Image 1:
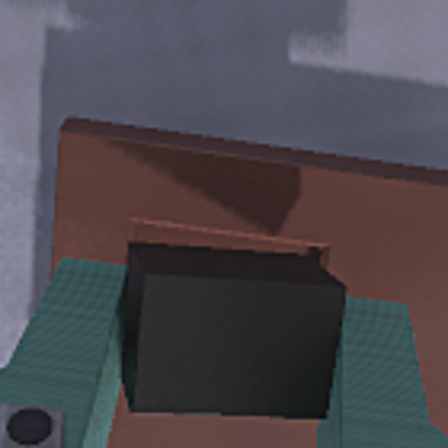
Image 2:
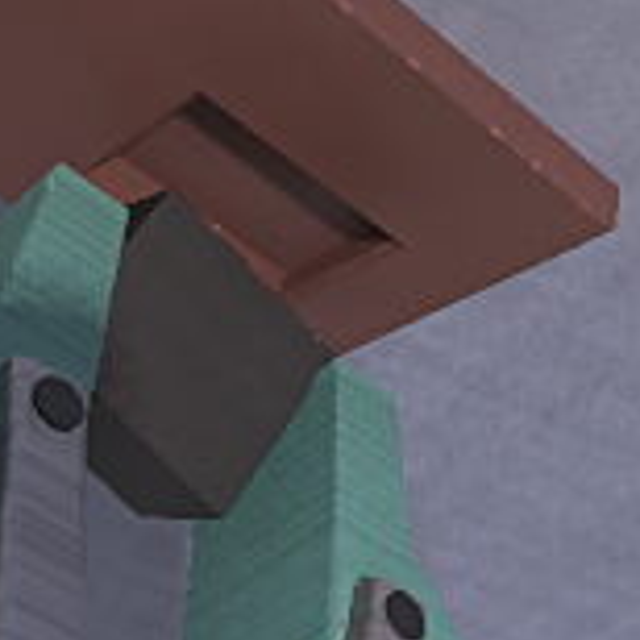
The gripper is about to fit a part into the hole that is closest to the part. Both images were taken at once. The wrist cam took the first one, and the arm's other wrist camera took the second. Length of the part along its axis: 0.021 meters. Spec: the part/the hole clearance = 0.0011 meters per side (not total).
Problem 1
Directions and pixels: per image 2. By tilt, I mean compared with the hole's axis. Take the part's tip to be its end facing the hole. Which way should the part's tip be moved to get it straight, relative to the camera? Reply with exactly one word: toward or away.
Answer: away
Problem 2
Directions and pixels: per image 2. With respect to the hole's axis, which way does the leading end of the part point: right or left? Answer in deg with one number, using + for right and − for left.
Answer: 18
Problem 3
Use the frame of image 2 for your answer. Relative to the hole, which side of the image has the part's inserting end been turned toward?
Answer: Right
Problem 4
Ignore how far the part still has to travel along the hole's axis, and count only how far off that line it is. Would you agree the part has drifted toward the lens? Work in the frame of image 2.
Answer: No
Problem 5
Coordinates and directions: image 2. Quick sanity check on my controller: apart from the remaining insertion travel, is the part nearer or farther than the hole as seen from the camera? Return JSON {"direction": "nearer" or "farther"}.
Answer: {"direction": "farther"}
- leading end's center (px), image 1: (212,307)
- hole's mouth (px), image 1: (221,297)
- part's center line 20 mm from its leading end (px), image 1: (239,346)
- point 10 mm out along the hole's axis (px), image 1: (215,331)
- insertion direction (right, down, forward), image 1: [0.00, -0.41, 0.91]
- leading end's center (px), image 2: (214,283)
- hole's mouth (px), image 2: (241,211)
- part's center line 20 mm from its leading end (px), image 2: (101,430)
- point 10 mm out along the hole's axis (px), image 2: (218,284)
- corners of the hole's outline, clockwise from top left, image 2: (92,177), (199,101), (391,245), (276,305)
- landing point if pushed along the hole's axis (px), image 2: (232,224)
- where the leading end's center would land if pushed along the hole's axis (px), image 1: (217,281)
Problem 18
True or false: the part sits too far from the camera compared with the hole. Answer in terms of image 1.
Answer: False
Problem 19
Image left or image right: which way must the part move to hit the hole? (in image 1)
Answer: Image right
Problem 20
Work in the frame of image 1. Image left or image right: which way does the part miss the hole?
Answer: Image left
